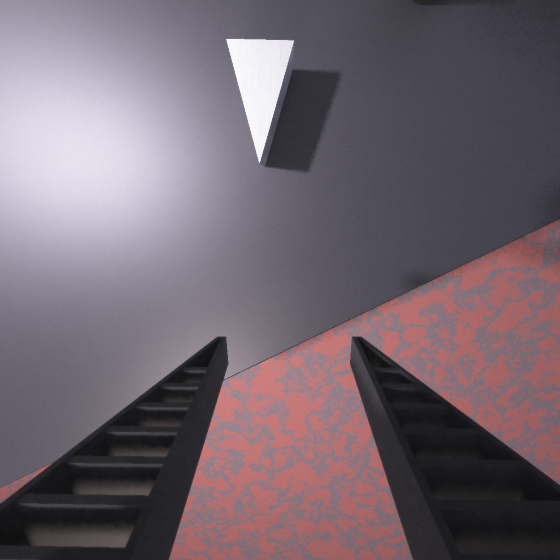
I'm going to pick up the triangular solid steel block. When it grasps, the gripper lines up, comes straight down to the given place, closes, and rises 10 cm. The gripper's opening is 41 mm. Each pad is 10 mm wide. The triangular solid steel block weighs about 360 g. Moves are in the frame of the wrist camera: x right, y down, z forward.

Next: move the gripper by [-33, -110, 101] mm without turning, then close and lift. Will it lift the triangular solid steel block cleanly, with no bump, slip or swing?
No

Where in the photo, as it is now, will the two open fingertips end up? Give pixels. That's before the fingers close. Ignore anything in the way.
[205, 152] and [265, 150]

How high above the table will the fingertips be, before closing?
14 mm

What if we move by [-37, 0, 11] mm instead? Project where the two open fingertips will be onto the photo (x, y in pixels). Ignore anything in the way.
[131, 343] and [241, 343]

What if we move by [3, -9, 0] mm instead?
[235, 324] and [359, 324]
